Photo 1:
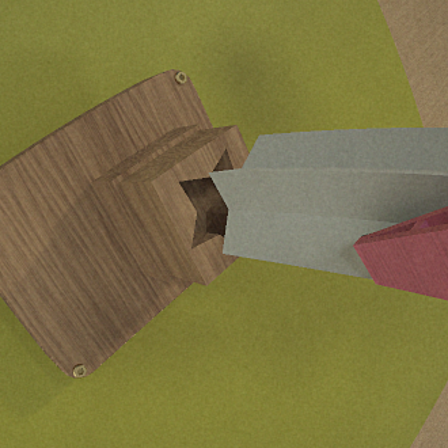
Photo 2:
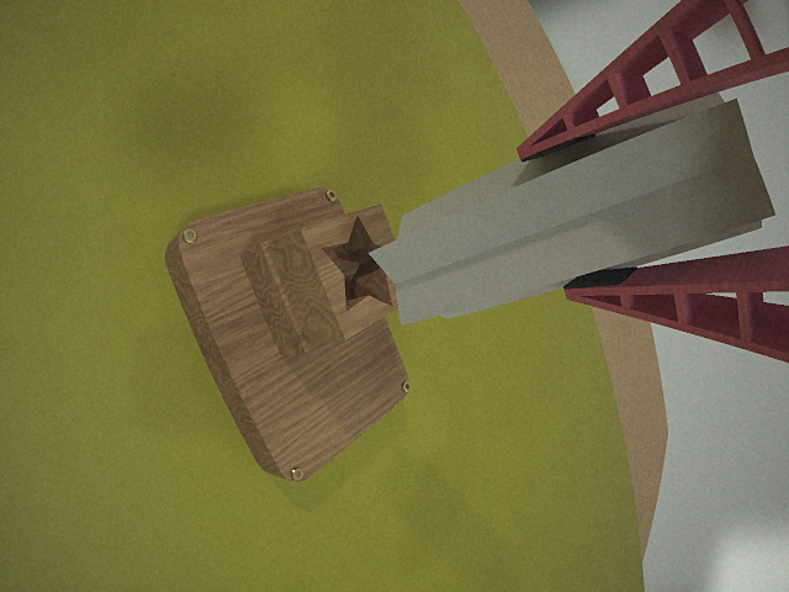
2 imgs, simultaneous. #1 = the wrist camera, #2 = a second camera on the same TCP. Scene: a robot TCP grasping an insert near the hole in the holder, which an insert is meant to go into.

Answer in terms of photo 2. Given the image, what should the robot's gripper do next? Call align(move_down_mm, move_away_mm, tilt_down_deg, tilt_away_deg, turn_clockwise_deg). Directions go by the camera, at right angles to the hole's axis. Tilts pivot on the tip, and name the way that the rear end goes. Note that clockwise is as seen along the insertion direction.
align(-7.2, 5.9, 4, -1, 0)

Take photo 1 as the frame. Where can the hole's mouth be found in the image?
(221, 203)

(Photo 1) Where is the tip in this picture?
(254, 200)

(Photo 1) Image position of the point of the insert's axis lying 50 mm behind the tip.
(418, 211)

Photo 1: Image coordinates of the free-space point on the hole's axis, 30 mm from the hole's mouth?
(285, 208)

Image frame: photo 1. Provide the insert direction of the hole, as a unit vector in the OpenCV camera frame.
[-0.64, -0.20, 0.75]

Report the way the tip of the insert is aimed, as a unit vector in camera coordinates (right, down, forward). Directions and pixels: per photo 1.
[-0.69, -0.18, 0.70]

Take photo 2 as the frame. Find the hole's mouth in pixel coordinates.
(364, 265)

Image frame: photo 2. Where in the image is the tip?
(414, 273)

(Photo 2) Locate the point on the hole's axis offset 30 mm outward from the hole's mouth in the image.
(428, 245)

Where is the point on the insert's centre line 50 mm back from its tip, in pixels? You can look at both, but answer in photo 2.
(565, 217)

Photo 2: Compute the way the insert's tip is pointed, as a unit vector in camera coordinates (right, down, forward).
[-0.70, 0.24, 0.67]

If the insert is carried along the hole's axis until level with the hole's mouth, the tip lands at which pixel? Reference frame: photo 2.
(358, 288)

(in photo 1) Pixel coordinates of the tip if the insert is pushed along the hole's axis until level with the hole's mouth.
(200, 197)
